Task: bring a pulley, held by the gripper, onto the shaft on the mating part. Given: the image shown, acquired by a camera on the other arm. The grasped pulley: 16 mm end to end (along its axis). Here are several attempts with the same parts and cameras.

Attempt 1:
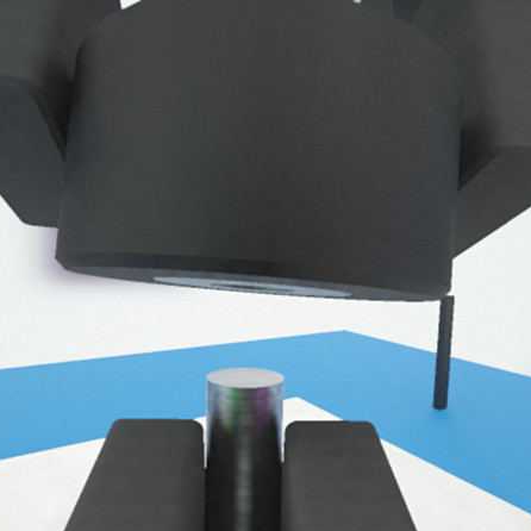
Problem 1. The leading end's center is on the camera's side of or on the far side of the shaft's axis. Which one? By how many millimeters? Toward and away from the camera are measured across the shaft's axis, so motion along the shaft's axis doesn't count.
Camera's side, 3.4 mm
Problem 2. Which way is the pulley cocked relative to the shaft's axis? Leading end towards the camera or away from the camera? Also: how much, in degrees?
Towards, 5°
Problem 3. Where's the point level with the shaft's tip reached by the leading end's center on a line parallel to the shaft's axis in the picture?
(251, 385)

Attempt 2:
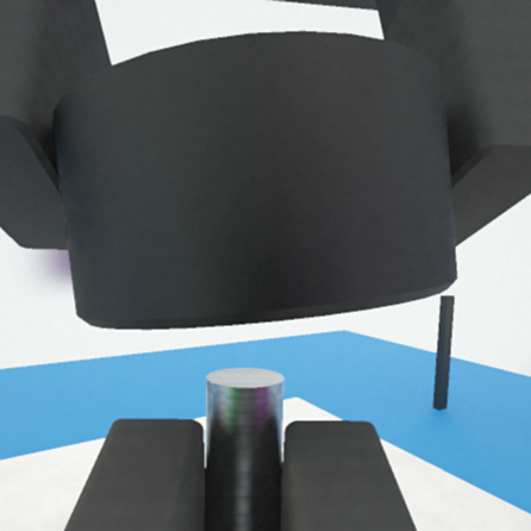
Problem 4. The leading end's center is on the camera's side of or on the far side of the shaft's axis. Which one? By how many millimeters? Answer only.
Camera's side, 2.0 mm
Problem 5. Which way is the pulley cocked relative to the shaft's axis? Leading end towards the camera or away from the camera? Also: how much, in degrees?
Away, 1°
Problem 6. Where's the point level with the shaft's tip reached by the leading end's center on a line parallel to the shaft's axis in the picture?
(264, 382)

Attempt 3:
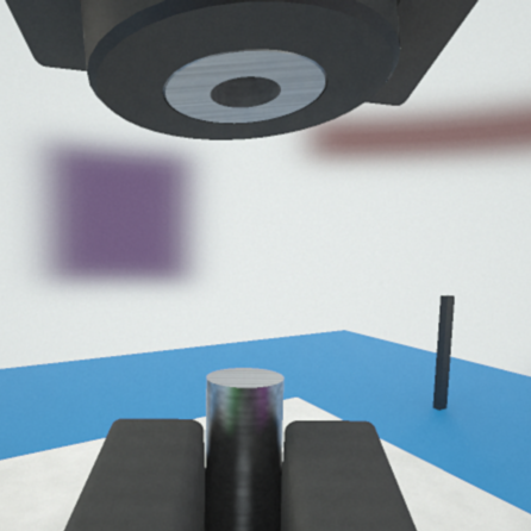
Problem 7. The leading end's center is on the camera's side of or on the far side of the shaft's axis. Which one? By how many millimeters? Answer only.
Far side, 6.7 mm
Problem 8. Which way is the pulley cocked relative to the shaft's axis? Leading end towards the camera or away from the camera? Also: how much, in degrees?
Towards, 1°
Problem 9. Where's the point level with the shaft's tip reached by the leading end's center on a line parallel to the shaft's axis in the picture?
(240, 362)

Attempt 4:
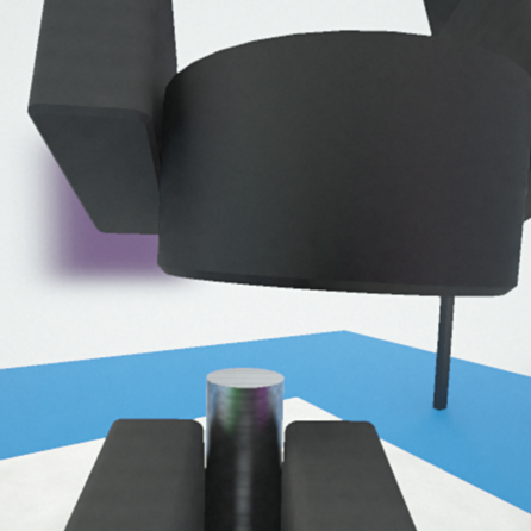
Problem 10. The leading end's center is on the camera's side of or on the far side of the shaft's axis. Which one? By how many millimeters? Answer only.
Far side, 1.3 mm
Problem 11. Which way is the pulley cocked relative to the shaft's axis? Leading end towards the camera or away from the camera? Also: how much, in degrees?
Away, 1°
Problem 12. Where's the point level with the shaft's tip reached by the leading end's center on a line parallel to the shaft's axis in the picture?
(322, 376)

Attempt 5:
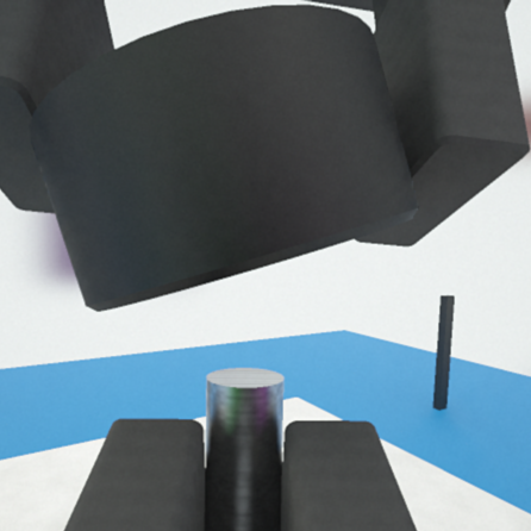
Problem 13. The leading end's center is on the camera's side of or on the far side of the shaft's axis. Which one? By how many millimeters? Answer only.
Far side, 1.7 mm
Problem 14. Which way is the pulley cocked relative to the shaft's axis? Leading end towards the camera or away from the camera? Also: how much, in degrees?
Away, 2°
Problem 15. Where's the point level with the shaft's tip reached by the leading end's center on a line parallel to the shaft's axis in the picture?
(251, 372)

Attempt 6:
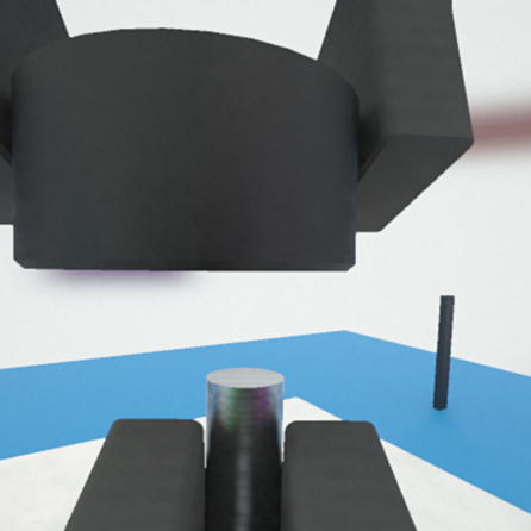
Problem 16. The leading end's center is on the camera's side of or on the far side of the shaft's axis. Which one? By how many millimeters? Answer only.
Far side, 3.3 mm
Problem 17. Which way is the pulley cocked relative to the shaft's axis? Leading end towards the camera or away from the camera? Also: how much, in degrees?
0°
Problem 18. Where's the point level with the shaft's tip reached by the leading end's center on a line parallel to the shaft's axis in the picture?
(193, 369)

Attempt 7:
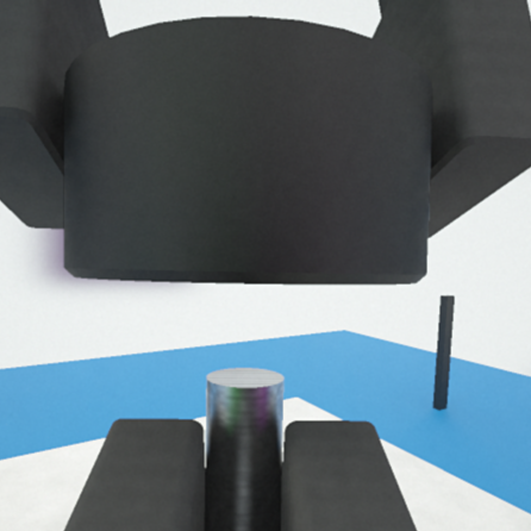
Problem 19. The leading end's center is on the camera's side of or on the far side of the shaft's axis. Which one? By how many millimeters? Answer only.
0.0 mm
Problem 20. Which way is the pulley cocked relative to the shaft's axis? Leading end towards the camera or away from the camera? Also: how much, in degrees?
0°
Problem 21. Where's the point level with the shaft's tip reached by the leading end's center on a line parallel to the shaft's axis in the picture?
(245, 376)

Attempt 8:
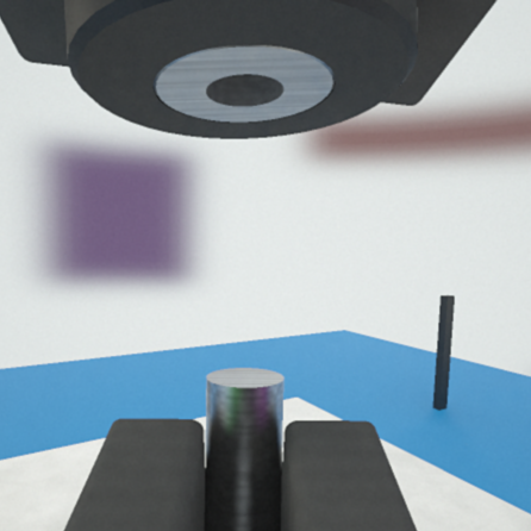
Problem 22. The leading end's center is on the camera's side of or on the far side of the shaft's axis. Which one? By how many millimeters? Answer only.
Far side, 2.1 mm
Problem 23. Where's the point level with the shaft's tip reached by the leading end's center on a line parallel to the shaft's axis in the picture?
(240, 371)
